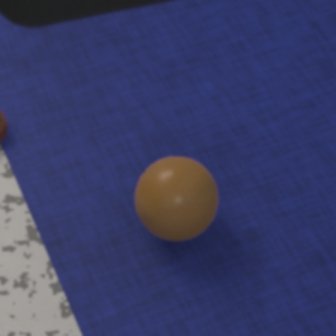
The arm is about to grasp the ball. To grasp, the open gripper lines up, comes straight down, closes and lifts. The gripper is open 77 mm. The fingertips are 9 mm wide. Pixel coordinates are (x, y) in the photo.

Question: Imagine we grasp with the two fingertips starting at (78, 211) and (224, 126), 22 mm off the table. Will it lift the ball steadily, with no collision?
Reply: No
